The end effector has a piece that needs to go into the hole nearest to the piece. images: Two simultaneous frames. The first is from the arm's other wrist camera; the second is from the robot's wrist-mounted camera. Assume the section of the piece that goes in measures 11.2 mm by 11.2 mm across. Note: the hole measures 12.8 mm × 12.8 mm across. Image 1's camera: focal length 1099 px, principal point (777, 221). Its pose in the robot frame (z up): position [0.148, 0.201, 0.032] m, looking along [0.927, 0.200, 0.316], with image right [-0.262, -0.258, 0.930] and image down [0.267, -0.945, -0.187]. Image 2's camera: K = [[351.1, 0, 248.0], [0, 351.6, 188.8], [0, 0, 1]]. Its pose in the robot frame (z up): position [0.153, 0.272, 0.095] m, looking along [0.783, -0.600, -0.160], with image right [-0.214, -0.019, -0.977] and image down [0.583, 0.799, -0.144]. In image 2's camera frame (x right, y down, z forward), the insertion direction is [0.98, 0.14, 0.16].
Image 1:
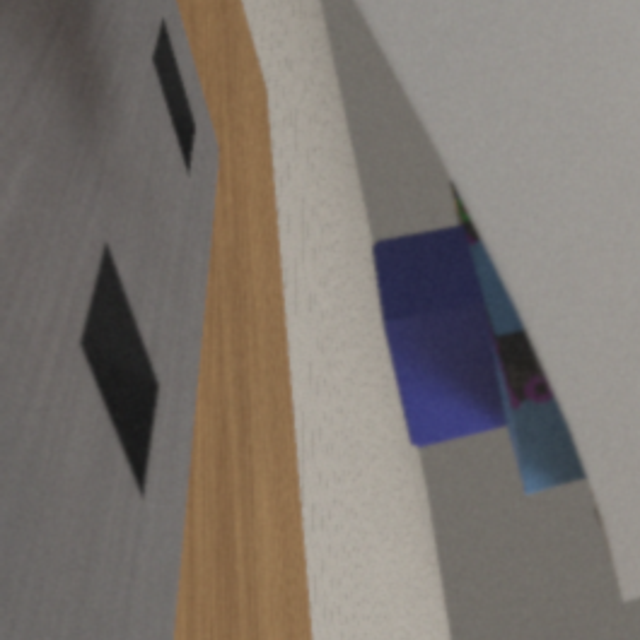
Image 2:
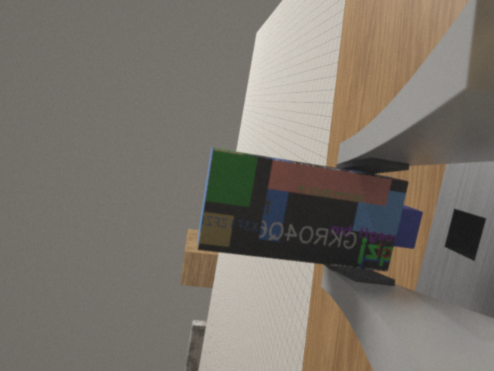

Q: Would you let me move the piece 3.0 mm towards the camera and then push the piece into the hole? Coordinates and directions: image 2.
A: Yes. It's already straight, so go ahead.
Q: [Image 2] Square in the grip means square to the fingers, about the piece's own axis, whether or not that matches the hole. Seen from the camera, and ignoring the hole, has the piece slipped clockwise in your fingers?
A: Yes
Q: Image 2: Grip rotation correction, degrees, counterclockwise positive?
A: +10°
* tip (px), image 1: (390, 343)
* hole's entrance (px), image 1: (124, 366)
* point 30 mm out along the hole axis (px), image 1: (569, 275)
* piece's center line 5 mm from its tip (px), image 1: (460, 328)
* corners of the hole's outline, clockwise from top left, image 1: (106, 239), (159, 385), (143, 501), (79, 343)
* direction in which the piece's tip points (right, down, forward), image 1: [-0.93, 0.19, -0.31]
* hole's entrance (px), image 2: (463, 233)
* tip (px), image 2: (408, 225)
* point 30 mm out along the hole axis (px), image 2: (372, 220)
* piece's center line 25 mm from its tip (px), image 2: (330, 214)
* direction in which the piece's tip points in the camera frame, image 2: [0.98, 0.14, 0.17]
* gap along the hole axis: 16.6 mm
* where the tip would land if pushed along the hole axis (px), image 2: (456, 232)
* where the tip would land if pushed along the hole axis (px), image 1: (138, 397)
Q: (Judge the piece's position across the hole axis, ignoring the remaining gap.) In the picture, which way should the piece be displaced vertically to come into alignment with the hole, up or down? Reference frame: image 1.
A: Up
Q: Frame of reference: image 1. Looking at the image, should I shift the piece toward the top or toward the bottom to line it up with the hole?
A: Shift it toward the top of the image.
